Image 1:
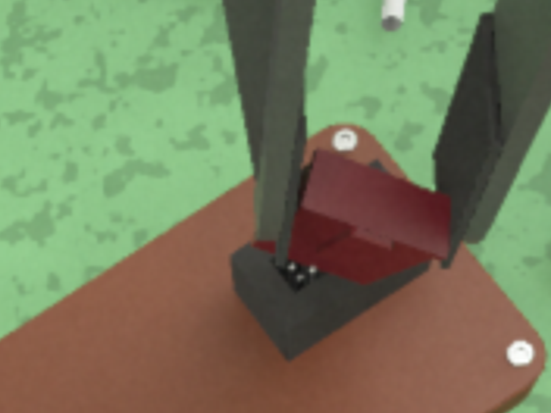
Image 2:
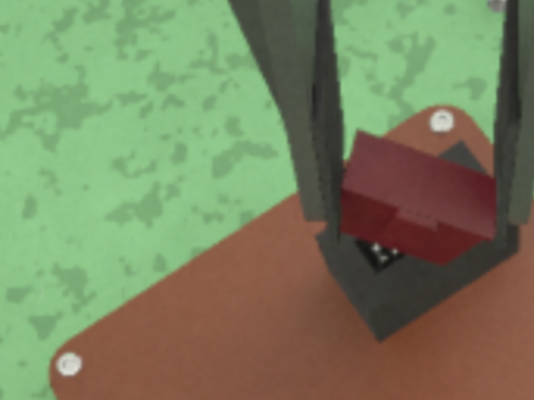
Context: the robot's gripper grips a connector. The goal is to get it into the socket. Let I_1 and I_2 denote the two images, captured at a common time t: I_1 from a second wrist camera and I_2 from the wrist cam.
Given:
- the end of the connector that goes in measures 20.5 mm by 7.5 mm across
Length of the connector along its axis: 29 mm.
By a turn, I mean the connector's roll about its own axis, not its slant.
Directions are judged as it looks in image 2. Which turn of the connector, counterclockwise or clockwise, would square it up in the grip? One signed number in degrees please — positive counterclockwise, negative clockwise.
15

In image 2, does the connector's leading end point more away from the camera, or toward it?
Away

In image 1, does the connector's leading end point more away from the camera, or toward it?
Away

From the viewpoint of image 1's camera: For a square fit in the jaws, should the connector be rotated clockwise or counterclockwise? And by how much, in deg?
Counterclockwise, 15 degrees

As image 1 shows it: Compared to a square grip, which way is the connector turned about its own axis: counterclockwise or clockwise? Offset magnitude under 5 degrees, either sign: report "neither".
Clockwise
